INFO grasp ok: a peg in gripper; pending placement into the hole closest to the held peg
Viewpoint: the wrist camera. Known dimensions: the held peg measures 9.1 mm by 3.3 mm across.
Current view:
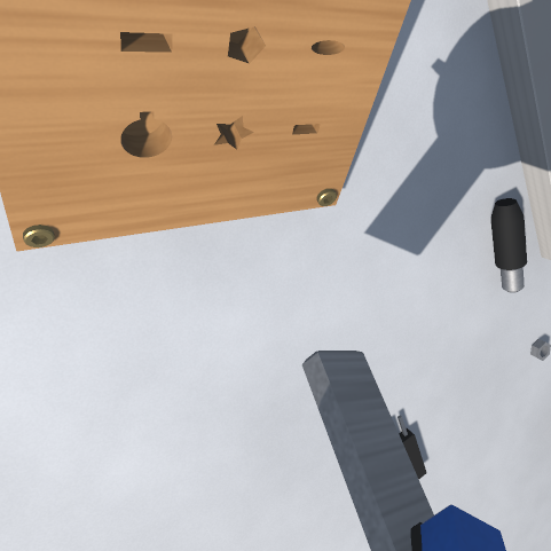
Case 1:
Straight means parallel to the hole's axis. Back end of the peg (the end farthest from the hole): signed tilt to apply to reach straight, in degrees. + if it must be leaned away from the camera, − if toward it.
-3°

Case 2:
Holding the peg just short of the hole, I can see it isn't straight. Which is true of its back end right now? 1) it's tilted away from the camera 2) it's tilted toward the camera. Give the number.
1

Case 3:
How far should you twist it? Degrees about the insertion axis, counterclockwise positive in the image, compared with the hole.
+27

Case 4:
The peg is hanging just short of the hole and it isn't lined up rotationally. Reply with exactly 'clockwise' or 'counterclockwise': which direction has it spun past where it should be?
clockwise

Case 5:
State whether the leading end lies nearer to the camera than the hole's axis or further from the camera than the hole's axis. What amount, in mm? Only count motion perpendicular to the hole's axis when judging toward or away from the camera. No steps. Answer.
Further, 0.5 mm

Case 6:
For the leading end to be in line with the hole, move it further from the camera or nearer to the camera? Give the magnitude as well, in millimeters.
Nearer, 0.5 mm

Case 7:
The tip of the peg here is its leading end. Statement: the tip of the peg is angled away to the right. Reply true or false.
true

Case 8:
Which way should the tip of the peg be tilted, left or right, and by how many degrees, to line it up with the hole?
Left, 4 degrees
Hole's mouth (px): (147,42)
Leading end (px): (332,354)
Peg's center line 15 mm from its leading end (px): (376,463)
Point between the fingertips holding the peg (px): (419,547)
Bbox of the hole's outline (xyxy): [120, 32, 172, 52]
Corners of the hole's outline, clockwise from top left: (120,32), (172,33), (171,52), (121,51)
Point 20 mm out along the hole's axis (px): (173,102)
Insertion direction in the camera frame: [-0.45, -0.75, 0.48]
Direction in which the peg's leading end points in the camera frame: [-0.39, -0.80, 0.46]
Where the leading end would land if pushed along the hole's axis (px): (174,35)
